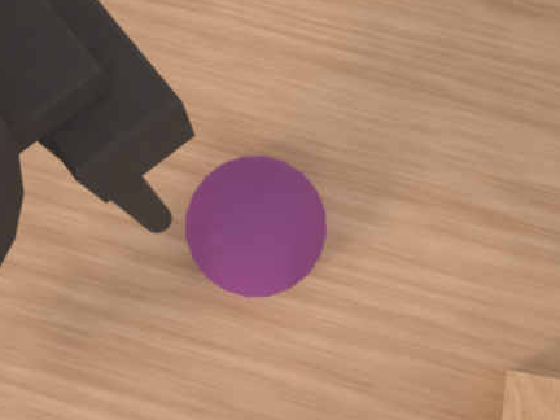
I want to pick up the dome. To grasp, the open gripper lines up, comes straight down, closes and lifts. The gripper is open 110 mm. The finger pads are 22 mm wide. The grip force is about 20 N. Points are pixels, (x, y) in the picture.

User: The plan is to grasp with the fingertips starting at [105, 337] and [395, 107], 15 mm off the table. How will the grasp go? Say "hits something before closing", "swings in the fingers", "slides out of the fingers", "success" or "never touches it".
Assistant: slides out of the fingers
